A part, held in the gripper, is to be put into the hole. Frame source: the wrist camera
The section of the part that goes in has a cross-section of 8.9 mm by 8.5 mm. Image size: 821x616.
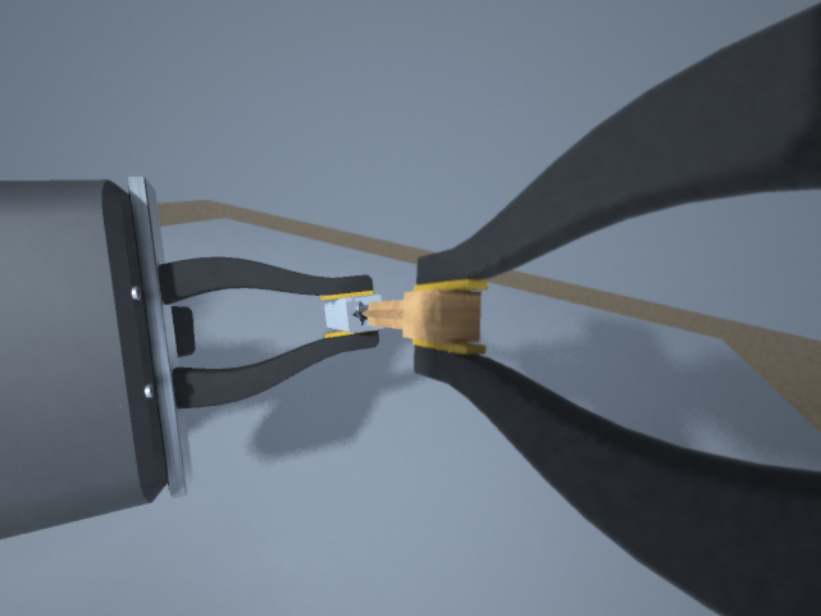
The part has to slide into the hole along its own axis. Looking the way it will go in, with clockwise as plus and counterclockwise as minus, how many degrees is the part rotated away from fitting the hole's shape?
+9°

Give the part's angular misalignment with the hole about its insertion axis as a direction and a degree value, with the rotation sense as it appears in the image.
clockwise 9 deg
